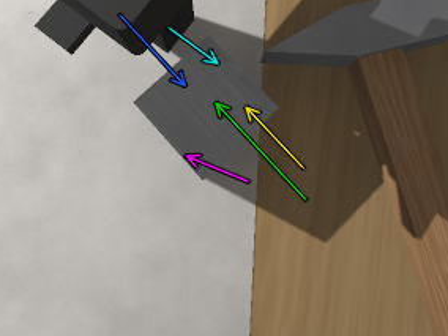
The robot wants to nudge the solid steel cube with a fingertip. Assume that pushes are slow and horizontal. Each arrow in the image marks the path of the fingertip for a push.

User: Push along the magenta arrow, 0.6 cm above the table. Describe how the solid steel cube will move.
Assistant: It slides, and turns clockwise by about 30° (seen from above).
